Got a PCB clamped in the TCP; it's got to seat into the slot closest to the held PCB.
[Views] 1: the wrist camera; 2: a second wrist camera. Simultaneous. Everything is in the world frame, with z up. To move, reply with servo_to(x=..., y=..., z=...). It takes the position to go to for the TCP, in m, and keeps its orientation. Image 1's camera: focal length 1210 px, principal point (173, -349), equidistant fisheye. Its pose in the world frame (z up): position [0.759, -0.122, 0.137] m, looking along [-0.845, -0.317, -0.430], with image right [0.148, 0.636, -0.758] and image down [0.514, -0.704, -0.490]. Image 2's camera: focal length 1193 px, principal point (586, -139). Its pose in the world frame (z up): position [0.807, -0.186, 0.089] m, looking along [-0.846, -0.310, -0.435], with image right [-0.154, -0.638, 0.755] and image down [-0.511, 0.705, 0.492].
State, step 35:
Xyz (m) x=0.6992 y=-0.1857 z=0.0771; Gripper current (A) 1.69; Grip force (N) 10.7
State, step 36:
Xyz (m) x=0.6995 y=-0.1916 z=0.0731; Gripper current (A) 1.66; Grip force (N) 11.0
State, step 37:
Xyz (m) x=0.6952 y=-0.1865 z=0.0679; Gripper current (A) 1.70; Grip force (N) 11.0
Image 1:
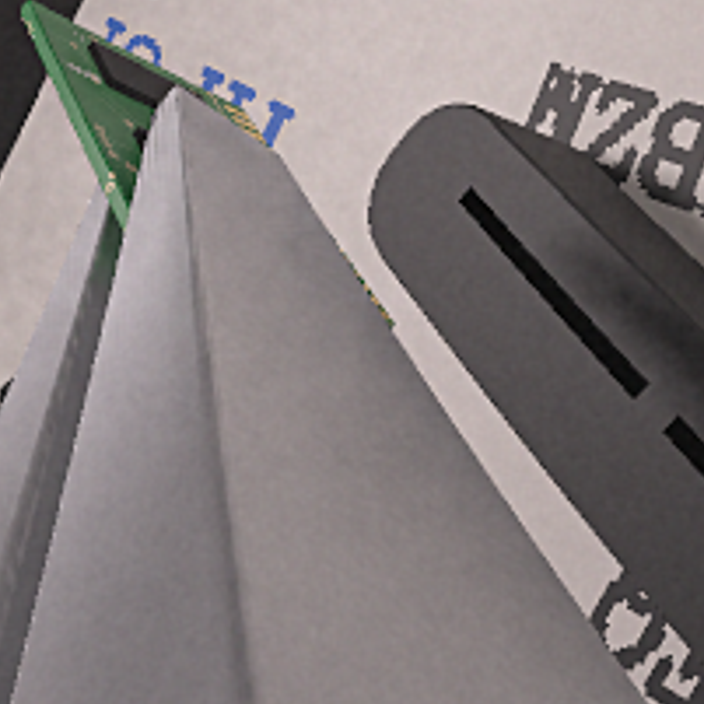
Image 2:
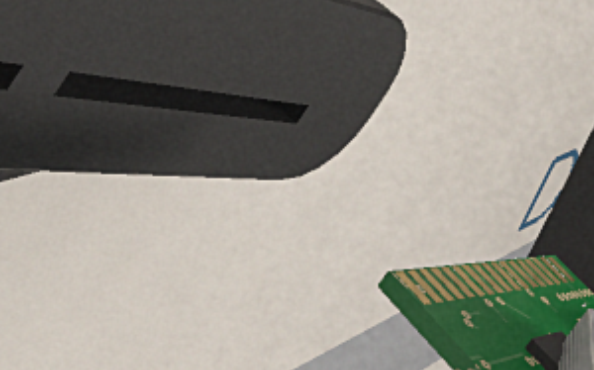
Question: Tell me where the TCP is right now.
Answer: x=0.6952 y=-0.1865 z=0.0679
